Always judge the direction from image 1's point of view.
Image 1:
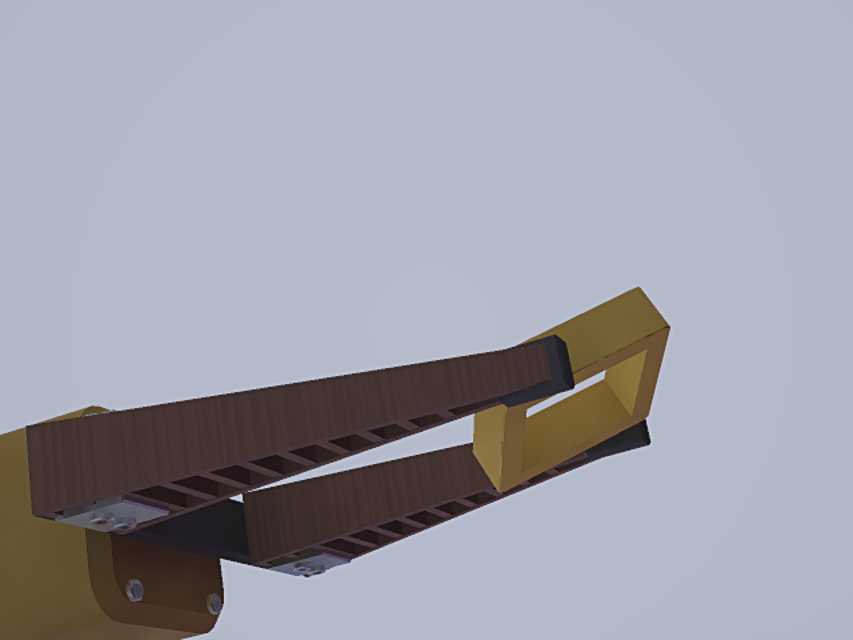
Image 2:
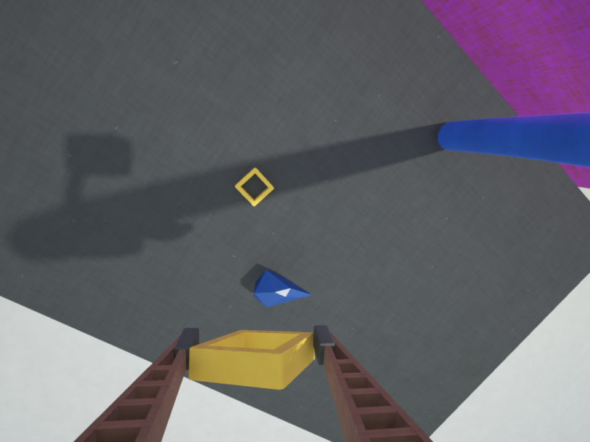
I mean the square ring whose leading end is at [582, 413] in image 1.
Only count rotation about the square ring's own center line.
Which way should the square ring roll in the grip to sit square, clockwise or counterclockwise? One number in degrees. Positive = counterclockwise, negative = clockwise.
+27

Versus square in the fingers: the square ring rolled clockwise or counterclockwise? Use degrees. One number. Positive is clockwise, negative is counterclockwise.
+27
